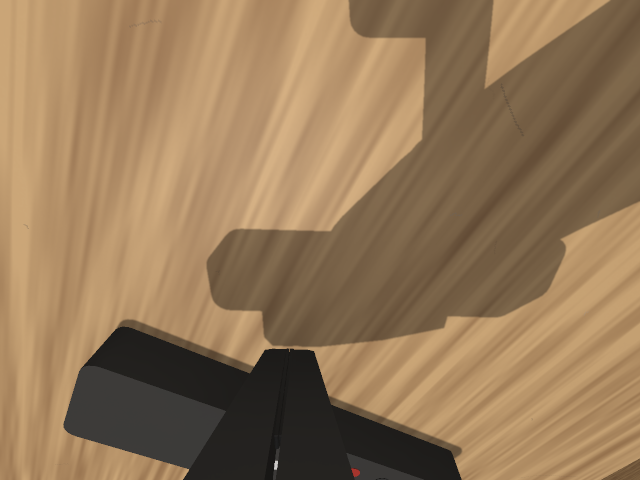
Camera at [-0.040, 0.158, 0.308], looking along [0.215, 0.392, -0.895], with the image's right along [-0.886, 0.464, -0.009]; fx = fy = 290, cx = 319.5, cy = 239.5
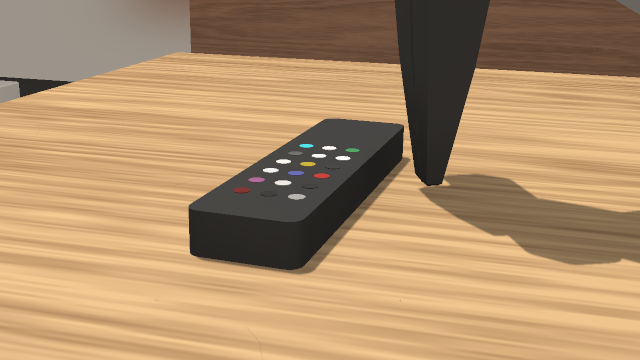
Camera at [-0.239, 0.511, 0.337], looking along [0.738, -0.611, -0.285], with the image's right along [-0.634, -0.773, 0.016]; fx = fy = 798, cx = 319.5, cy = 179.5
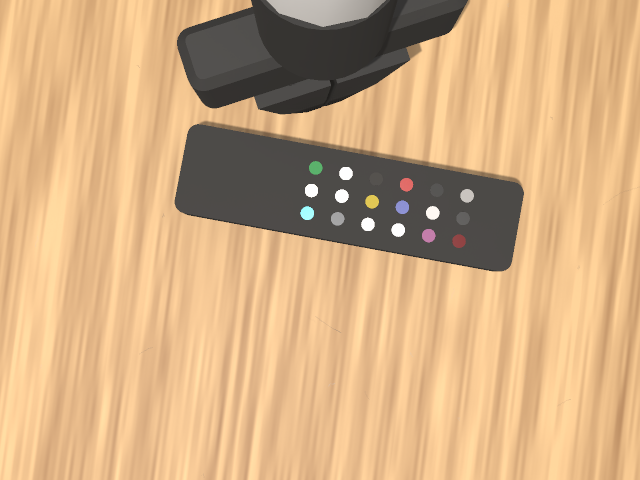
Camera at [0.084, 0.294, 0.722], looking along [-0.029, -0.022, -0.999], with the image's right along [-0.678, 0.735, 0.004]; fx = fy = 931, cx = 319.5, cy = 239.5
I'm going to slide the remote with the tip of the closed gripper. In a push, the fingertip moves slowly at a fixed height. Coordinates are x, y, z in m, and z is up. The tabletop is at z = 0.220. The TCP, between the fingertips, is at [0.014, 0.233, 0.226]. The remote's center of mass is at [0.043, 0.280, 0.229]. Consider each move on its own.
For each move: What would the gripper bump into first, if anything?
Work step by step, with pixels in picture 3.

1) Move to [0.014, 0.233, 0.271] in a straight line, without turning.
Path of the gripper's tip: [321, 100] to [321, 83]
Height above the table: 0.006 m to 0.051 m
Nothing is in the way.
Answer: Nothing

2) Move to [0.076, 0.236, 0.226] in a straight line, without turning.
Path of the gripper's tip: [321, 100] to [245, 189]
Height above the table: 0.006 m to 0.006 m
After 0.019 m, a finger hits the remote at [278, 139].
Answer: The remote

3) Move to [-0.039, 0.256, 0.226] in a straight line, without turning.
Path of the gripper's tip: [321, 100] to [418, 57]
Height above the table: 0.006 m to 0.006 m
Nothing is in the way.
Answer: Nothing
